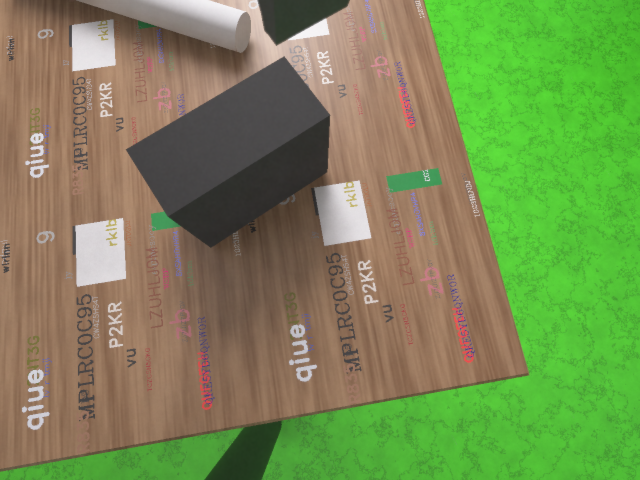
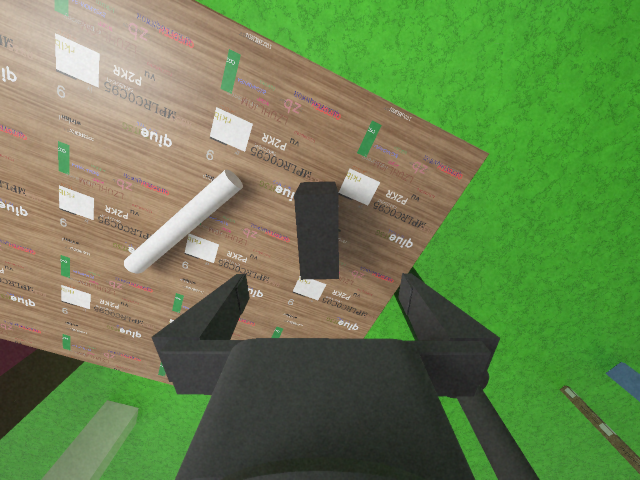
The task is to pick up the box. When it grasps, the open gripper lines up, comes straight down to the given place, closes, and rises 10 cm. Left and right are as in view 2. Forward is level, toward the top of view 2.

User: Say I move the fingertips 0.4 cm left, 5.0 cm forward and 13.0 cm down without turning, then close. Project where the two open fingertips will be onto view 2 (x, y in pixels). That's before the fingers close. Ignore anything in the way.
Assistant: [275, 170] and [363, 170]

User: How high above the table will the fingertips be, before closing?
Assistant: 5.0 cm

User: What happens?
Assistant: The fingers miss it, and close on air.

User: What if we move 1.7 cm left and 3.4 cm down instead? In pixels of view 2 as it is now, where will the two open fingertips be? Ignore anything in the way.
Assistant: [238, 258] and [361, 257]

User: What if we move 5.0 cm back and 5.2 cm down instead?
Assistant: [272, 299] and [373, 299]
